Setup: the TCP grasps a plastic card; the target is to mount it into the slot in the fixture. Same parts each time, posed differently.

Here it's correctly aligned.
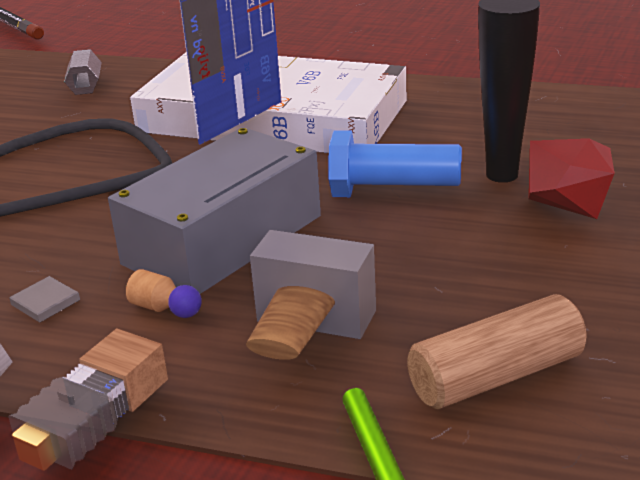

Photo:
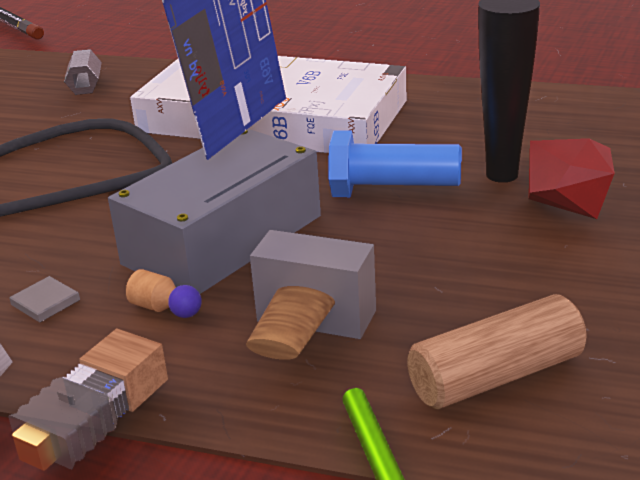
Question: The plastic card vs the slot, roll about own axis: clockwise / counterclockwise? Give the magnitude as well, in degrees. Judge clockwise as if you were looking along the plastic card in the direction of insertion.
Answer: 0.0°
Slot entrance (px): (247, 178)
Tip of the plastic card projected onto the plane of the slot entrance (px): (253, 181)

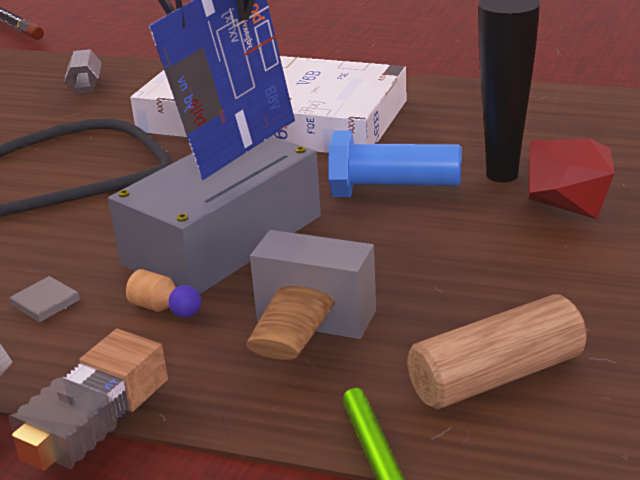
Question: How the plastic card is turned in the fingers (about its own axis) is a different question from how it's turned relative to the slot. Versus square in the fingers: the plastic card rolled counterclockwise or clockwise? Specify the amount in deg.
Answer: Counterclockwise, 28.3°
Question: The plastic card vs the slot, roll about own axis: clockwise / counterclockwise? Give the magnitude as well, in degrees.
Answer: Clockwise, 13.5°
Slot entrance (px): (247, 178)
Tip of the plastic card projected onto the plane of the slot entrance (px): (252, 175)

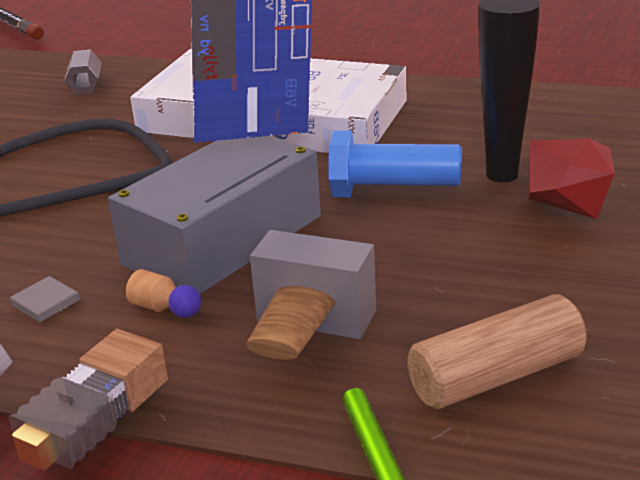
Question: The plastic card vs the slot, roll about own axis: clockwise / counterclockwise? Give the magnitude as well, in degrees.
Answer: Clockwise, 29.8°
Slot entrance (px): (247, 178)
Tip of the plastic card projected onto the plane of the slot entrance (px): (256, 181)

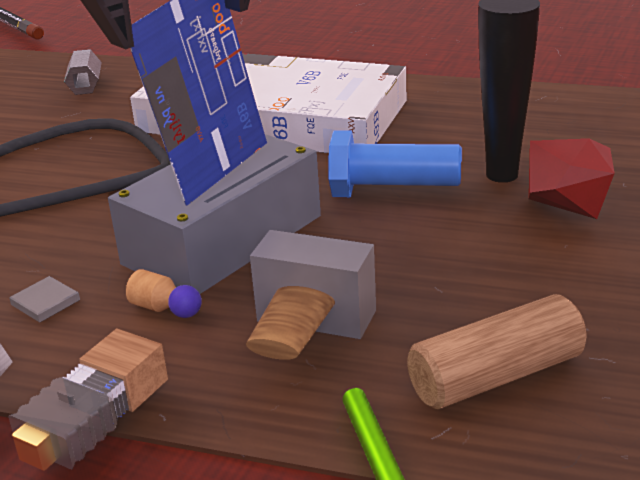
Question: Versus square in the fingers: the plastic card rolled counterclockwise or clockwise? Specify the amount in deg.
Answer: Counterclockwise, 9.0°
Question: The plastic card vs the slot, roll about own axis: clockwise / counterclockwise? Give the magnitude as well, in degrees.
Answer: Clockwise, 0.8°
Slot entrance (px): (247, 178)
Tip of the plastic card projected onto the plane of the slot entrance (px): (229, 191)

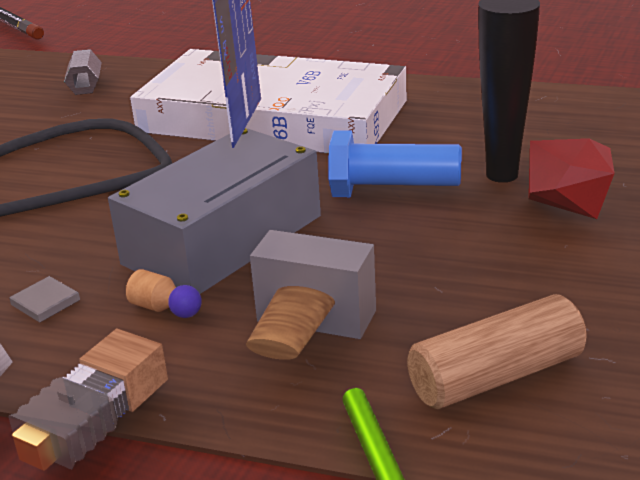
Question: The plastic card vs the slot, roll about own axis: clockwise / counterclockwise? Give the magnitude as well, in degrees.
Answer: Counterclockwise, 30.1°
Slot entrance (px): (247, 178)
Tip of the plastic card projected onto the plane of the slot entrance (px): (253, 177)

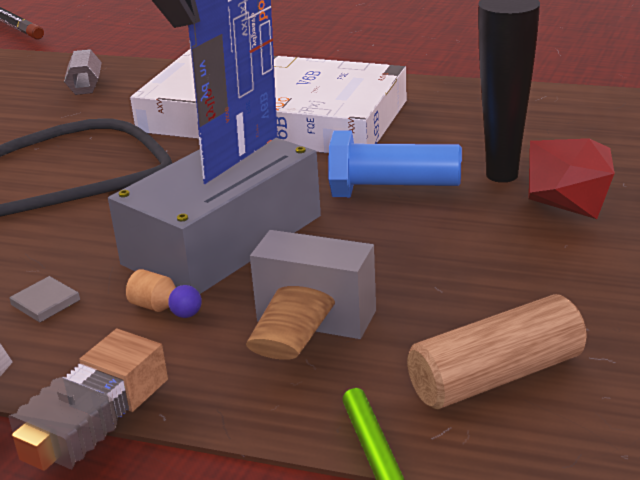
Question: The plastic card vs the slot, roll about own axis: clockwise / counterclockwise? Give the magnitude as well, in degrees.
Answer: Counterclockwise, 5.2°
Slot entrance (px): (247, 178)
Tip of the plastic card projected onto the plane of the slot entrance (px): (244, 181)

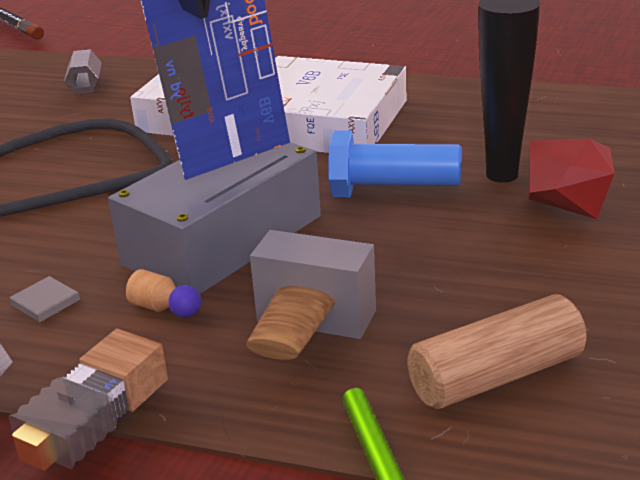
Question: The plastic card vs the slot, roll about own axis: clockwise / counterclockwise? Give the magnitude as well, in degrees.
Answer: Clockwise, 22.9°
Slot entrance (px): (247, 178)
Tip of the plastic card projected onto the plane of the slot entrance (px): (240, 178)
